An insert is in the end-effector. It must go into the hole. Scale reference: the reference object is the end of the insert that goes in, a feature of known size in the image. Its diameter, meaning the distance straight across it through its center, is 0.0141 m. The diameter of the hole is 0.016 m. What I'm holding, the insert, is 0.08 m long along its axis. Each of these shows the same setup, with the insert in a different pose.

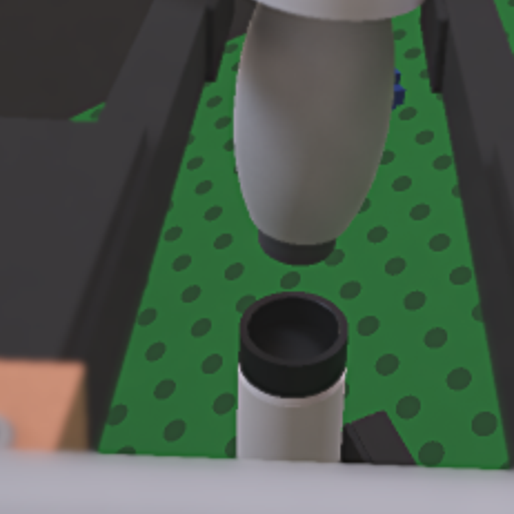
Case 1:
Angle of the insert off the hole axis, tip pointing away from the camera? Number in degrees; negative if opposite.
0

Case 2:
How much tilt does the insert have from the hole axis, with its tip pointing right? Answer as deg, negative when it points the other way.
-4

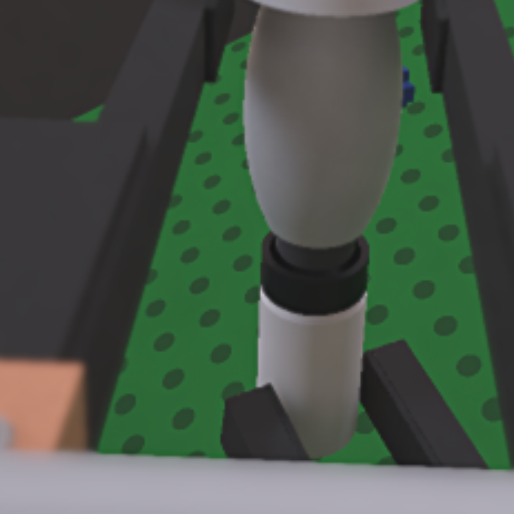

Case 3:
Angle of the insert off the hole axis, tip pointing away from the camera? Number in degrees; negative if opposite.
0

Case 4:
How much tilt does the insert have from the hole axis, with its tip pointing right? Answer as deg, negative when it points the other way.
0

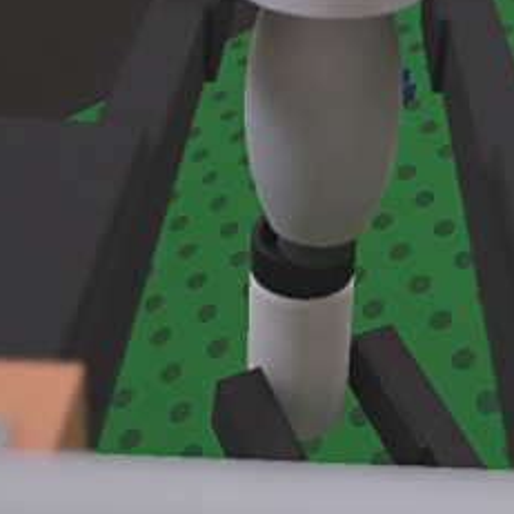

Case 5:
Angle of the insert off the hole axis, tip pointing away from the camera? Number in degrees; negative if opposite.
+1

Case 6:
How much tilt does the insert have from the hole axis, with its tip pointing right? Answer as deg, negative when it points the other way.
0

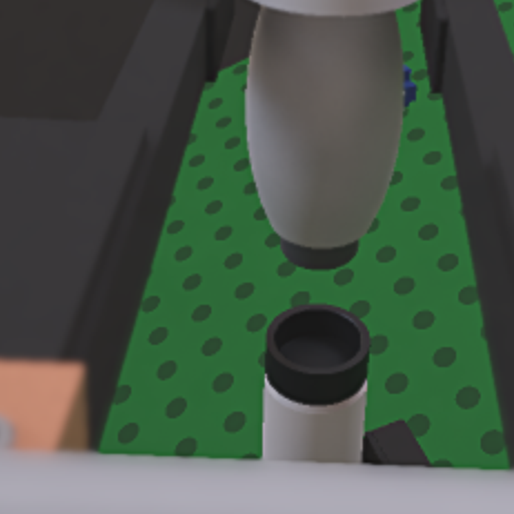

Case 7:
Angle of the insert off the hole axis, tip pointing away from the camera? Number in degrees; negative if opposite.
0

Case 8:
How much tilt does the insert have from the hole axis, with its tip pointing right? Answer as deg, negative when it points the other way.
+1

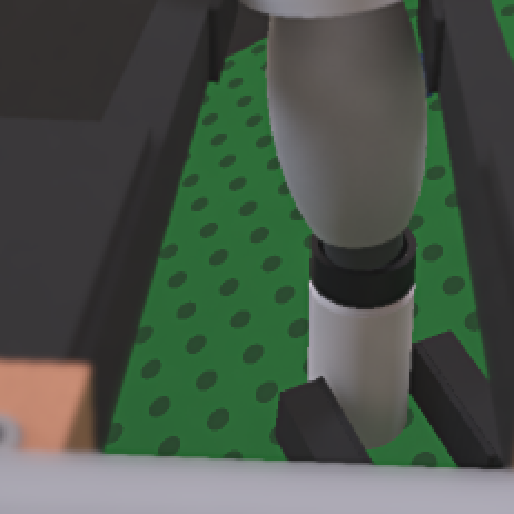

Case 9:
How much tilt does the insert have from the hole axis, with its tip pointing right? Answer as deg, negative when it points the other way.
+7
